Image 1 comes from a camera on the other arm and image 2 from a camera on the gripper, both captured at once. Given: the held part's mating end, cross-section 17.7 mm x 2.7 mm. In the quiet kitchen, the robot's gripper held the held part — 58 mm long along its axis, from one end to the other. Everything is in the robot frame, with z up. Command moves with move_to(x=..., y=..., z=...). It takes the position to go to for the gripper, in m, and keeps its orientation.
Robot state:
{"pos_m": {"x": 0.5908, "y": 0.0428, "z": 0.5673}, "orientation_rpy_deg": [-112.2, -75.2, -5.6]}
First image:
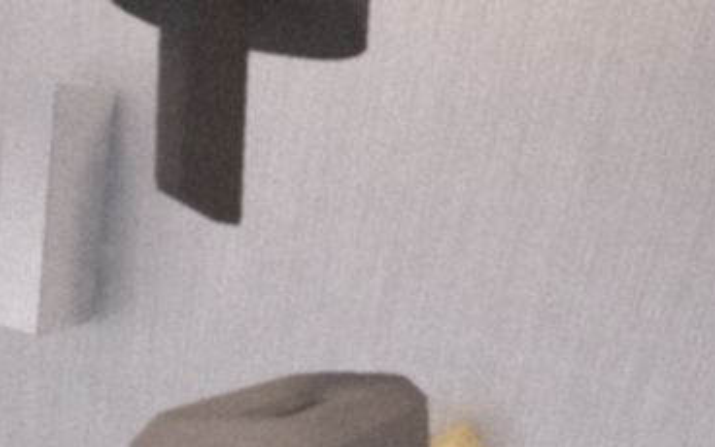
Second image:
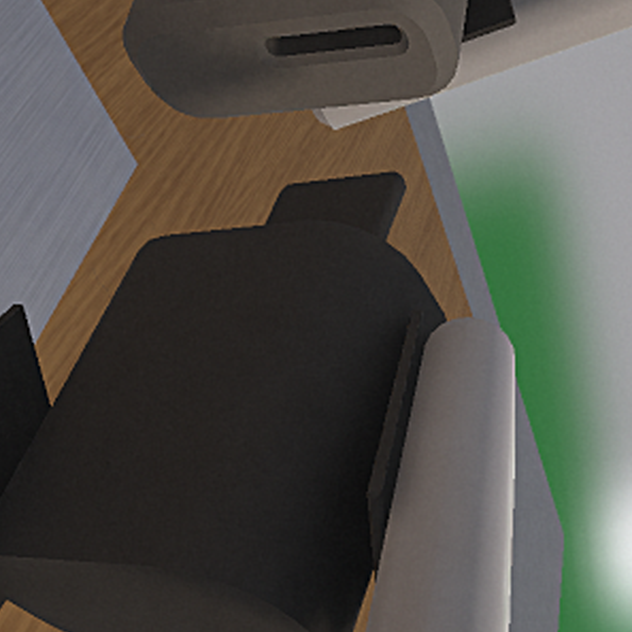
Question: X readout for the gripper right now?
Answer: 0.5908 m
